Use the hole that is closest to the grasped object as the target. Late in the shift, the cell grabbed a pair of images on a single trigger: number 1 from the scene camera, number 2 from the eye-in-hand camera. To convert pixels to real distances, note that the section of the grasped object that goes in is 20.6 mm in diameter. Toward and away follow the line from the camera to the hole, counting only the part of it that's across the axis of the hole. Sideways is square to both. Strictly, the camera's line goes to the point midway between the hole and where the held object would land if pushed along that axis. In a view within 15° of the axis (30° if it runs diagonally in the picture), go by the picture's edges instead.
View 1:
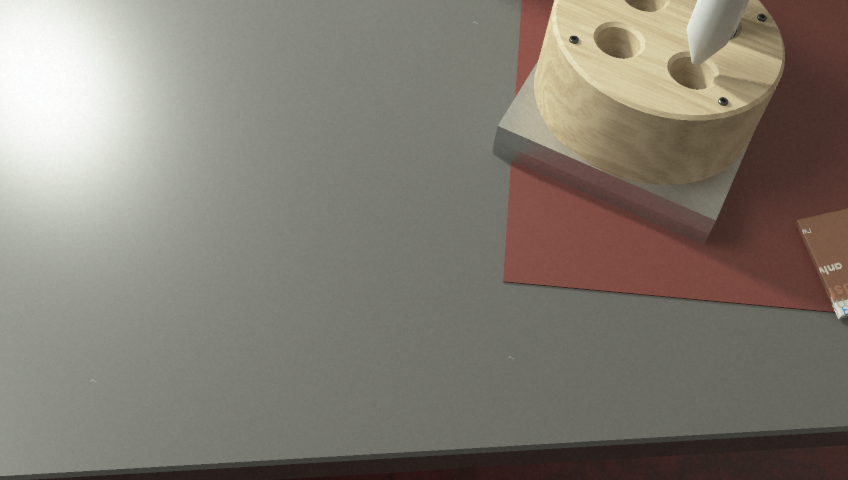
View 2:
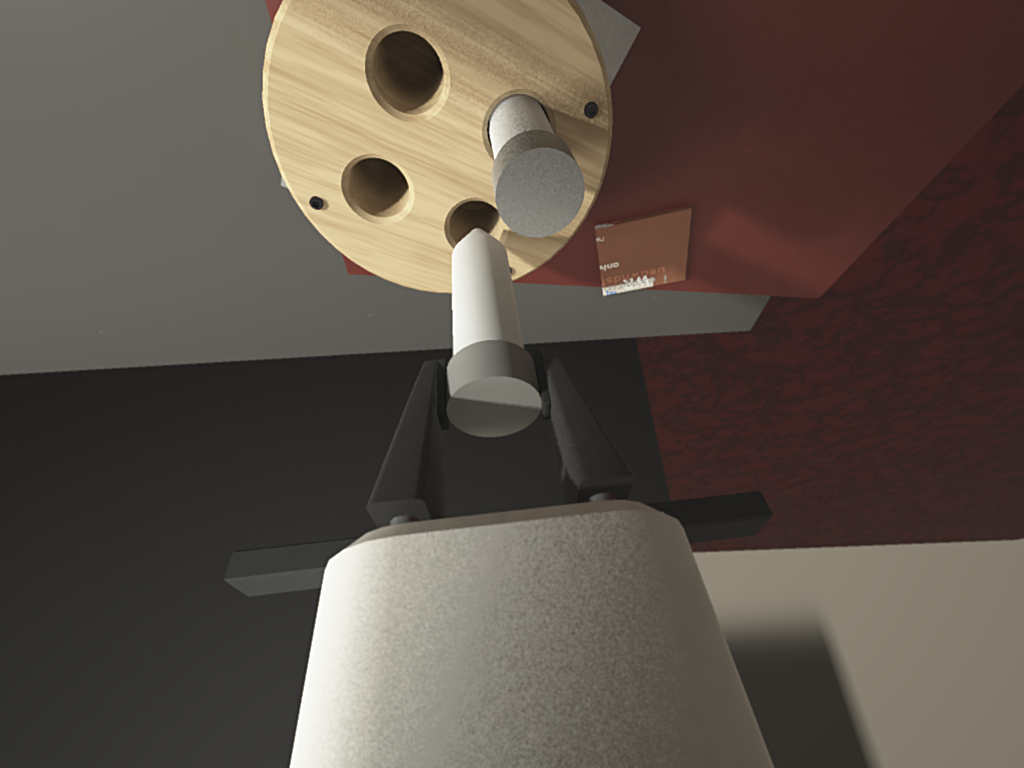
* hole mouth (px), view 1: (693, 70)
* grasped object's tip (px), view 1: (696, 61)
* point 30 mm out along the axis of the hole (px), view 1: (711, 25)
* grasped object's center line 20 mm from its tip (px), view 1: (708, 31)
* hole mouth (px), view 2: (476, 229)
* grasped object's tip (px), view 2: (477, 234)
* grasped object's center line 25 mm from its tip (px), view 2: (481, 269)
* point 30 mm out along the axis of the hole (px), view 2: (480, 270)
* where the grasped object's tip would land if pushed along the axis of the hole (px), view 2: (476, 227)
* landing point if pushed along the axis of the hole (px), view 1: (693, 69)
